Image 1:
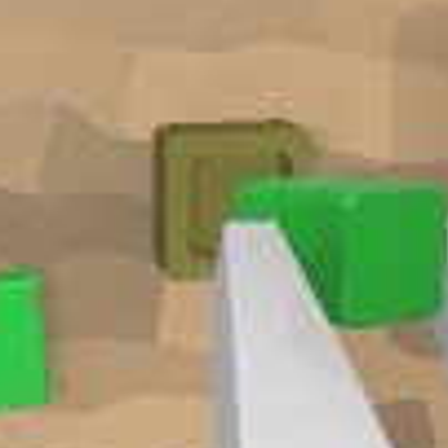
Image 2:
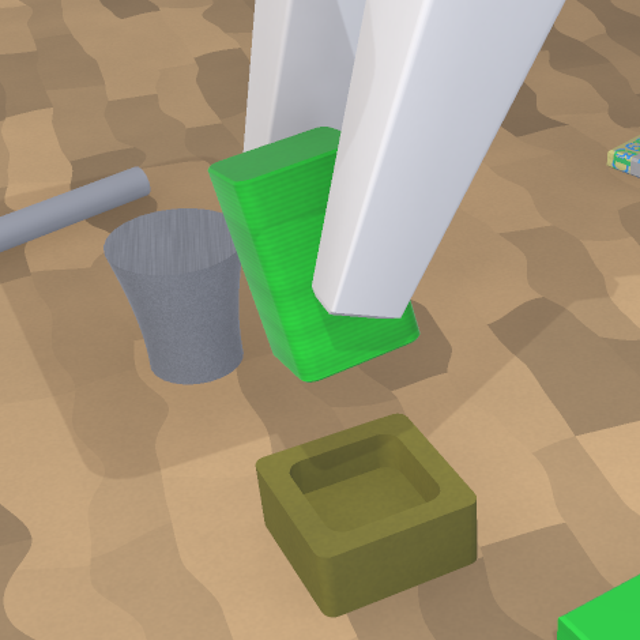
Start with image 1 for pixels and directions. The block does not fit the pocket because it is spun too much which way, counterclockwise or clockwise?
clockwise
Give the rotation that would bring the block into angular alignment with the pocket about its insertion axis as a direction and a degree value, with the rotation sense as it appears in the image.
anticlockwise 3 deg
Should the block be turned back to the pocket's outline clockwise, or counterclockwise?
counterclockwise
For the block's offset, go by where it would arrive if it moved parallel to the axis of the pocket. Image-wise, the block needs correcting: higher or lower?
Lower
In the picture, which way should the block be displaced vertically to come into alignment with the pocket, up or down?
Down
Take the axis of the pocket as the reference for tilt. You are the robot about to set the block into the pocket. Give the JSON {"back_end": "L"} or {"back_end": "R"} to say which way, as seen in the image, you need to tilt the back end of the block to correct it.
{"back_end": "L"}
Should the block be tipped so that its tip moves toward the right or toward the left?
Its tip should move toward the right.
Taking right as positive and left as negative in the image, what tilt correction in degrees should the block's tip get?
15°
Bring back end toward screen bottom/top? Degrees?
Toward screen bottom, 7°
